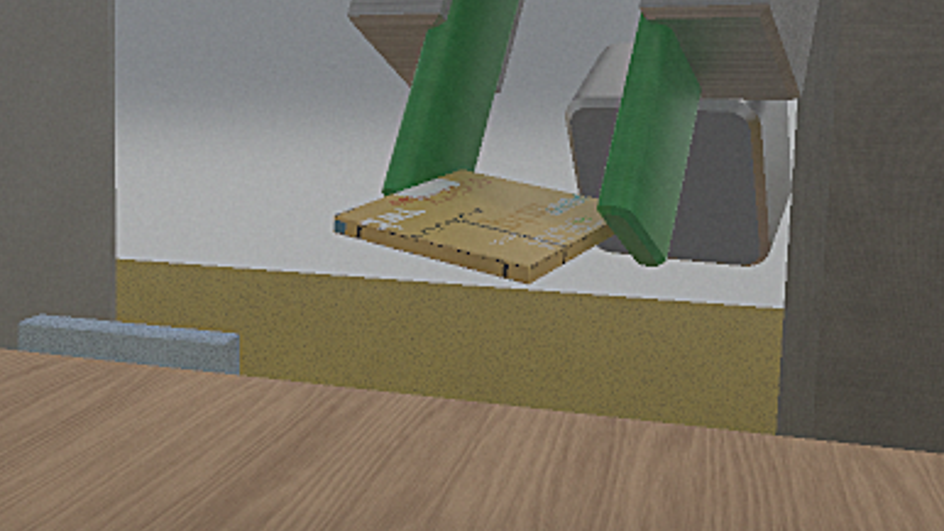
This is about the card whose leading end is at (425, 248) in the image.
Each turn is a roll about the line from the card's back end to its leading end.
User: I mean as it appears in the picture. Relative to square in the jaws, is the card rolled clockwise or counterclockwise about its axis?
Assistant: Clockwise
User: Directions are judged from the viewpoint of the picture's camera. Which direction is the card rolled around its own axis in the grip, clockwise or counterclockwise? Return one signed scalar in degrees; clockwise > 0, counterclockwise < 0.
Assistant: 8
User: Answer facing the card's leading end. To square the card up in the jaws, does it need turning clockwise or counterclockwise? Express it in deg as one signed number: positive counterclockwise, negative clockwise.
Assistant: 8
